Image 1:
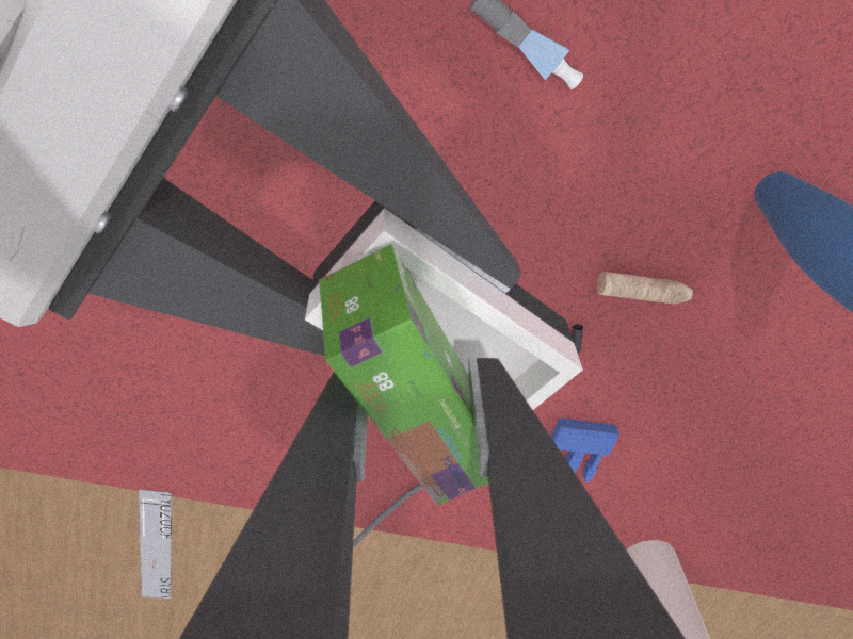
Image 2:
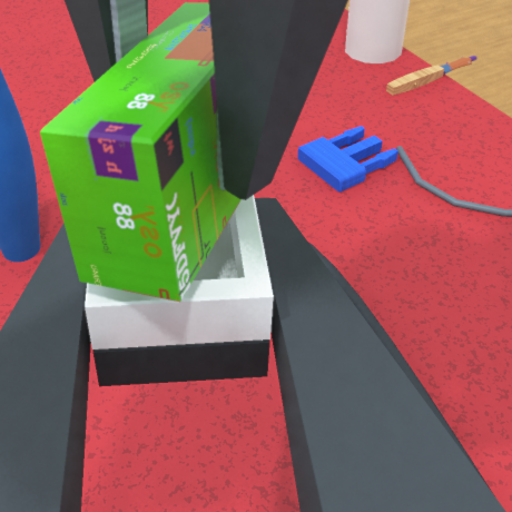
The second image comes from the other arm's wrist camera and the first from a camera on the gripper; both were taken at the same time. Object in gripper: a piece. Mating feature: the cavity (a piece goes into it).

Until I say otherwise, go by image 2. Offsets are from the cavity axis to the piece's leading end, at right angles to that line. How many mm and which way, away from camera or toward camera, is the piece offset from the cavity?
11.5 mm toward the camera.
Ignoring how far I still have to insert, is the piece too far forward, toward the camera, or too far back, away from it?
It's too far forward.
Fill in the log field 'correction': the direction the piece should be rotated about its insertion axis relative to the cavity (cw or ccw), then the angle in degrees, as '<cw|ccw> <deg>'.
ccw 25
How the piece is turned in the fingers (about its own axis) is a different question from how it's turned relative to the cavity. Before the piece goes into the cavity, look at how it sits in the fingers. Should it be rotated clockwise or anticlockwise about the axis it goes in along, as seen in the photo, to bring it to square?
It should be rotated clockwise.
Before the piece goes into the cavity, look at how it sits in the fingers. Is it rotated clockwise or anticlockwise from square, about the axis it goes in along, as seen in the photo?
It's rotated anticlockwise from square.
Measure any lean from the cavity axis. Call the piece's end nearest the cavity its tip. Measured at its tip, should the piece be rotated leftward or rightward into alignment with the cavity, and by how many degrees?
Leftward, 5°
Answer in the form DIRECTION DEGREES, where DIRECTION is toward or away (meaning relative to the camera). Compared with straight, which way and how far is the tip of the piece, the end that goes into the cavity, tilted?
toward 6
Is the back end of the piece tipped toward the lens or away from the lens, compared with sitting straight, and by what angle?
Away from the lens, 6°
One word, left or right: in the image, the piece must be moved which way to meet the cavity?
left
